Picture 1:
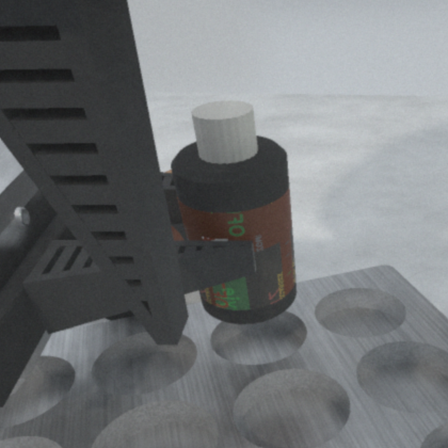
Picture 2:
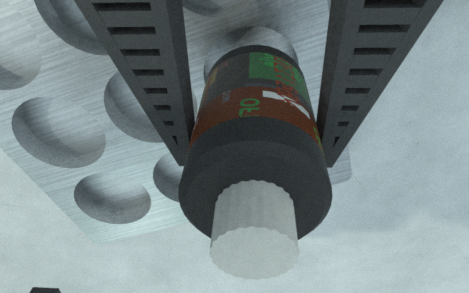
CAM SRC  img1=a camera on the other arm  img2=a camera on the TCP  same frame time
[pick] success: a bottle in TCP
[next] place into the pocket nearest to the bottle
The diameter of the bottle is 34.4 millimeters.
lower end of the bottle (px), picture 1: (250, 297)
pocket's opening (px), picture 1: (258, 334)
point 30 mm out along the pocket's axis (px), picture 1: (250, 264)
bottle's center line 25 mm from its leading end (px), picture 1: (241, 237)
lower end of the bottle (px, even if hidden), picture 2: (255, 91)
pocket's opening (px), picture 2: (251, 74)
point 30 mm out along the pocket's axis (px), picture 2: (259, 116)
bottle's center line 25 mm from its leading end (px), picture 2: (254, 133)
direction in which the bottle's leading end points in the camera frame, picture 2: [0.04, -0.62, 0.78]
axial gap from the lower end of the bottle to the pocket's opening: 1.64 cm
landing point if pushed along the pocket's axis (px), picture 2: (251, 70)
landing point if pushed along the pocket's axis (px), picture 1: (254, 334)
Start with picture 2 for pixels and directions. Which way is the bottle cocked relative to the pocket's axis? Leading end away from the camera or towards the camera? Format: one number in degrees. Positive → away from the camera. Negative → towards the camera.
1
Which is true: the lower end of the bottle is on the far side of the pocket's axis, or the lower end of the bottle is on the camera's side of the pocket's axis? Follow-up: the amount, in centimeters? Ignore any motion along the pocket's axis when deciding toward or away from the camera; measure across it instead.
0.16 cm to the camera's side
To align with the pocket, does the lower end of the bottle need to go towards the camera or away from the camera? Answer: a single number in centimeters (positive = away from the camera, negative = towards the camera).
0.16
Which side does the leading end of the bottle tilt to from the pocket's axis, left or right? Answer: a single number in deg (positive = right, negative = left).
6
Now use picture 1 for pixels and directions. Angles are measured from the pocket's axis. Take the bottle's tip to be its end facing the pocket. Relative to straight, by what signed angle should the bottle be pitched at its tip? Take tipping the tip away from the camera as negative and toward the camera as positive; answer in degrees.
+6°
